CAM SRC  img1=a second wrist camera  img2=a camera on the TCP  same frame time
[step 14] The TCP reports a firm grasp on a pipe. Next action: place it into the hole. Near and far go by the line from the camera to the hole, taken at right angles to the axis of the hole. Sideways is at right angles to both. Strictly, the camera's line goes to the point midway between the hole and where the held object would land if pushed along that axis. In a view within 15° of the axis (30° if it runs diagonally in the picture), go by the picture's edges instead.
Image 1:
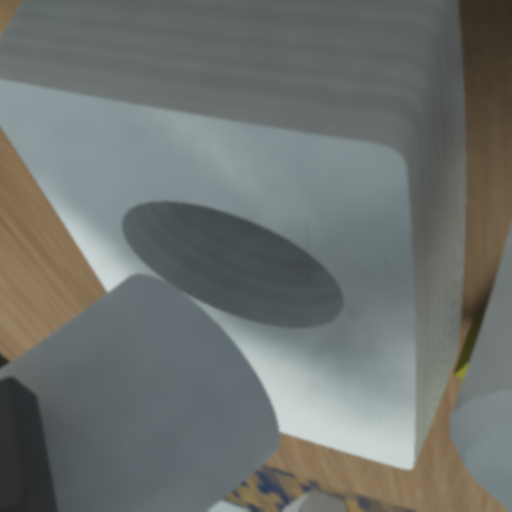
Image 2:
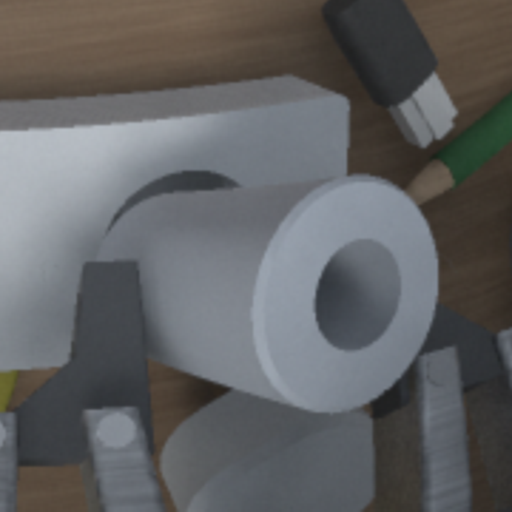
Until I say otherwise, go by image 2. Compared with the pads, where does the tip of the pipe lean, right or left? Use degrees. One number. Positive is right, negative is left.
-16
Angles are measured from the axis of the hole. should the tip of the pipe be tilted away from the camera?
no
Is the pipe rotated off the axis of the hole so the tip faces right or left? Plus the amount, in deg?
21° left
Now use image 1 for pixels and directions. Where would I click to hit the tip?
(196, 369)
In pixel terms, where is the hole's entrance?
(229, 269)
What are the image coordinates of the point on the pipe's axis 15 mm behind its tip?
(99, 445)
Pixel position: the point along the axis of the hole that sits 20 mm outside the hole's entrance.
(154, 414)
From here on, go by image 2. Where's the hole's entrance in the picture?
(183, 245)
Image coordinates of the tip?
(174, 276)
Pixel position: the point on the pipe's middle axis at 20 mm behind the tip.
(241, 285)
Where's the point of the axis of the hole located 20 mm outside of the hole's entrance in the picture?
(220, 292)
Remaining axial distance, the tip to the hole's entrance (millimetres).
12 mm
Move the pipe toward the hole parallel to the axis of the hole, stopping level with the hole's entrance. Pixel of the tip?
(156, 249)
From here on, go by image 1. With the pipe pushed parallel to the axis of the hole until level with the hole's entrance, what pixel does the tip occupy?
(237, 287)
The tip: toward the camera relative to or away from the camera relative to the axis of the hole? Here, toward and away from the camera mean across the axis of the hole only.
Away
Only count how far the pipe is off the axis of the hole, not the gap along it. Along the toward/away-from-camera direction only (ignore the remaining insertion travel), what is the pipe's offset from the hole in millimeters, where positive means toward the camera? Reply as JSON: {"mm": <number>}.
{"mm": -5}
